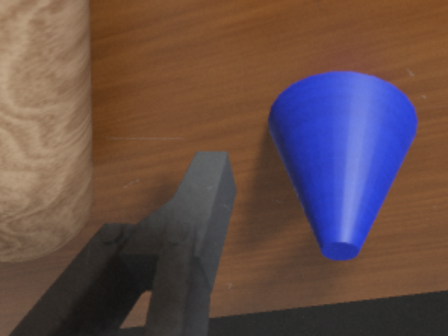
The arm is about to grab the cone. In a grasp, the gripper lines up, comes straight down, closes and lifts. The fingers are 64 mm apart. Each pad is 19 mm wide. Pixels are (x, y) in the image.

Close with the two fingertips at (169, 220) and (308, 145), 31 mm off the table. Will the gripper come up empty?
Yes
